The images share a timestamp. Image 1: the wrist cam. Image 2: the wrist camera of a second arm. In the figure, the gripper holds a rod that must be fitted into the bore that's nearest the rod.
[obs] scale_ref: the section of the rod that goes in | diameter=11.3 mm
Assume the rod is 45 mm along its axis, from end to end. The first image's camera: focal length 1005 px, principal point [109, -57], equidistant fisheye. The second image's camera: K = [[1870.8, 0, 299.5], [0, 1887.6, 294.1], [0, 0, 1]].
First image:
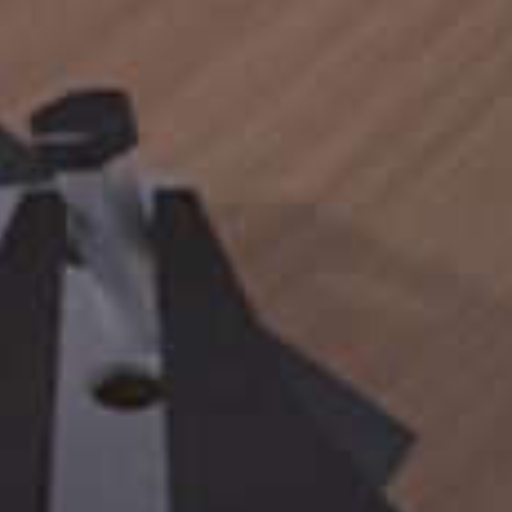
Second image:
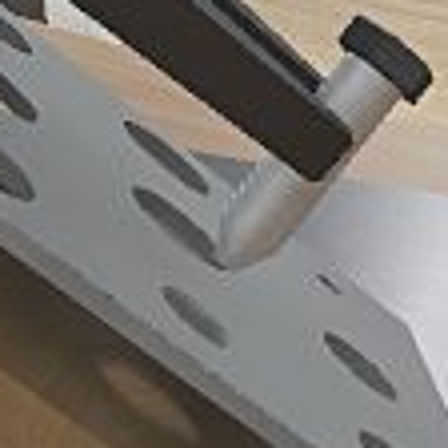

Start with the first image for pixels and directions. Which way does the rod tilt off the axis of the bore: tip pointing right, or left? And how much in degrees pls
11° right
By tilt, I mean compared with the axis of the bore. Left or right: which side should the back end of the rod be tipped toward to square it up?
Right
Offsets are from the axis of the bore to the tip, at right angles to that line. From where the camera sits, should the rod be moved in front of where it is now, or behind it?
behind
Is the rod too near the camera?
Yes
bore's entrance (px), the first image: [130, 381]
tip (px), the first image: [148, 347]
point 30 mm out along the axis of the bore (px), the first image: [122, 238]
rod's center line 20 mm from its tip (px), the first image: [119, 251]
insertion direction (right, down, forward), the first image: [0.05, 0.96, 0.28]
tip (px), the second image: [223, 265]
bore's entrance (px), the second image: [198, 317]
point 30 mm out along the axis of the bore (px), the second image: [316, 179]
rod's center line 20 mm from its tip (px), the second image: [300, 167]
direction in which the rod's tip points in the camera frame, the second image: [-0.63, 0.78, 0.01]
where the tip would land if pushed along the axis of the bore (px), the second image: [182, 312]
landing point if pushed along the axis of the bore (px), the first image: [150, 392]
